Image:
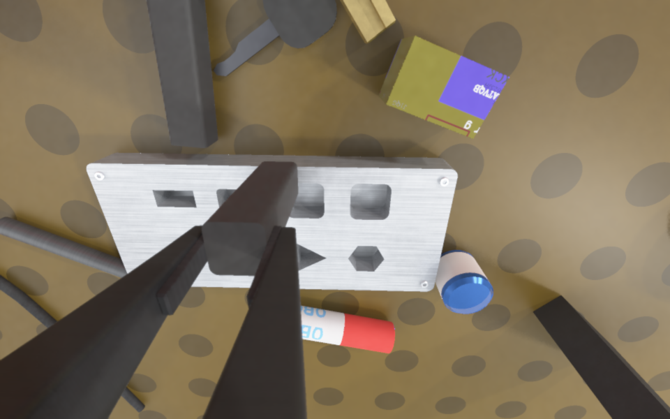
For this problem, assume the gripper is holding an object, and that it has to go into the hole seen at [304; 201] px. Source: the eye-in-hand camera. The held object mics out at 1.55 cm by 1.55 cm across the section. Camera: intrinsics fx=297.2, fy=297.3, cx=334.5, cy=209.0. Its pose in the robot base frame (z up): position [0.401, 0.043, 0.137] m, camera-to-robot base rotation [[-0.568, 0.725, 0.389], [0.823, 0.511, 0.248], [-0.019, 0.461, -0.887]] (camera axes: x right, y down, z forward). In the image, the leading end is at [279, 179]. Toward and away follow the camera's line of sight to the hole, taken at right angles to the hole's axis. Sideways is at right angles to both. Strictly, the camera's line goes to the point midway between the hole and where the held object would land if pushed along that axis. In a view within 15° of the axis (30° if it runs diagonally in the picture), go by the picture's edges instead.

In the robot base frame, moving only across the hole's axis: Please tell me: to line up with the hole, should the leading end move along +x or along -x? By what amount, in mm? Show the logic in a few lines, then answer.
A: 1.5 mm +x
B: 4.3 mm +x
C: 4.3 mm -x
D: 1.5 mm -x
Move right ≈ 13.5 mm, along [-0.23, 0.97, 0.00]
Move to the far side ≈ 7.6 mm, along [0.97, 0.23, 0.00]
x: 13.5 × -0.23 + 7.6 × 0.97 = 4.3 mm
Final answer: B
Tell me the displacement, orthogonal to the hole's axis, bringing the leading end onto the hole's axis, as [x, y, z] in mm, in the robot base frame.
[4.4, 14.8, 0.0]
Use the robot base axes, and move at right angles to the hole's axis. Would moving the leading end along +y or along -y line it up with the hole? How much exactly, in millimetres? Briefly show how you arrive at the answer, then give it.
Move right ≈ 13.5 mm, along [-0.23, 0.97, 0.00]
Move to the far side ≈ 7.6 mm, along [0.97, 0.23, 0.00]
y: 13.5 × 0.97 + 7.6 × 0.23 = 14.8 mm
Final answer: +y, 14.8 mm
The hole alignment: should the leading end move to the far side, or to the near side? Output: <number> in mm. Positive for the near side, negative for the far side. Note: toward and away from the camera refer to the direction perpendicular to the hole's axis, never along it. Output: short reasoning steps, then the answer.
Leading end at [279, 179], hole at [304, 201]
Gap along the axis ≈ 3.9 mm
Pushed straight in, it lands at [281, 176]
Its miss has a component of 15.5 px to the near side
Scale that way ≈ 2.04 px/mm
Offset = 15.5 / 2.04 = 7.6 mm
Final answer: -7.6
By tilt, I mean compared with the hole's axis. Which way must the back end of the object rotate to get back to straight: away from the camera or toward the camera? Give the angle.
Away from the camera, 3°
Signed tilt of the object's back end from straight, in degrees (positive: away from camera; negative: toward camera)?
-3°
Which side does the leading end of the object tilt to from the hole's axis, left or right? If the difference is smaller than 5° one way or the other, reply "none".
none
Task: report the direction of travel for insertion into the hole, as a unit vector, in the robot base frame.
[0.00, 0.00, -1.00]
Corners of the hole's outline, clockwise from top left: [284, 182], [324, 183], [324, 218], [286, 217]
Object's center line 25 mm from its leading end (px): [265, 202]
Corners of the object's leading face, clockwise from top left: [259, 161], [297, 161], [298, 196], [262, 196]
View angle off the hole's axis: 27°
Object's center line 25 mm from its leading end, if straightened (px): [266, 206]
